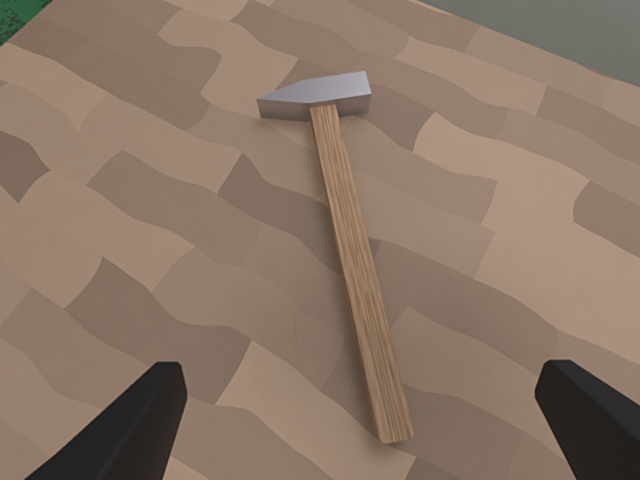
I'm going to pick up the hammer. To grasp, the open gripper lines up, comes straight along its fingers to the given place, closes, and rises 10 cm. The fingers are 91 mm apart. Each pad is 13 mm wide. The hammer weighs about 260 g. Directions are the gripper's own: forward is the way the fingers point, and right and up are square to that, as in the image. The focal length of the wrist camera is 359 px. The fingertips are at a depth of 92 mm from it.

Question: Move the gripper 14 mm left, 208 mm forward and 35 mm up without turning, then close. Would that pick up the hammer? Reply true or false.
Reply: true

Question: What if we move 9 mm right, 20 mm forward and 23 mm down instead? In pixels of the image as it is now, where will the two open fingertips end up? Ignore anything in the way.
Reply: [242, 382] and [515, 380]

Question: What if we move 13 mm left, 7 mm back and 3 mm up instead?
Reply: [119, 391] and [504, 389]

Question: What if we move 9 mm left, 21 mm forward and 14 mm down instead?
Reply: [185, 359] and [464, 358]

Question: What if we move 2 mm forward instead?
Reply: [186, 374] and [535, 372]
